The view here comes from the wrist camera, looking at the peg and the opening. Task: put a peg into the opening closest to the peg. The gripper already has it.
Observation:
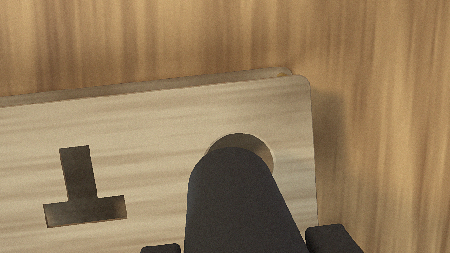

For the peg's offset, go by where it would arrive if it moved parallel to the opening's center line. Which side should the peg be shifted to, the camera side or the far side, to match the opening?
The far side, 5 mm.
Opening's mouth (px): (239, 167)
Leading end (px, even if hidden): (230, 186)
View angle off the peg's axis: 20.6°
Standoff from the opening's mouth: 34 mm
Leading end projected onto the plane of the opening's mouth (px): (225, 160)
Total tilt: 0.0°
